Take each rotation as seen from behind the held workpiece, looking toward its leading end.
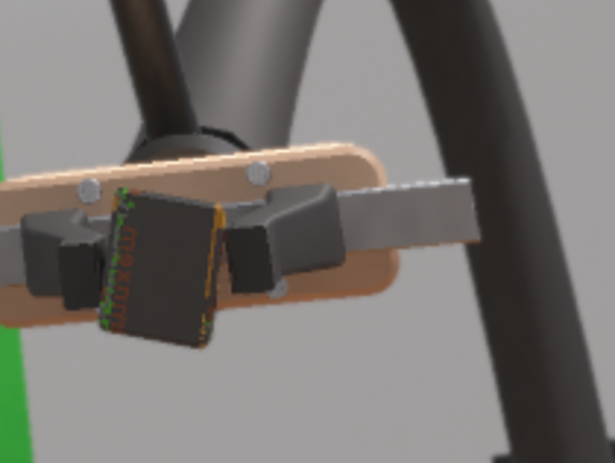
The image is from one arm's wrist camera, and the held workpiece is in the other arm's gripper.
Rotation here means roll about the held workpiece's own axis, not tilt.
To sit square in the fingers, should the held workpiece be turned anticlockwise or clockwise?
Clockwise
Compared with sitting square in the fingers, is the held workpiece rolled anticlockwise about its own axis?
Yes
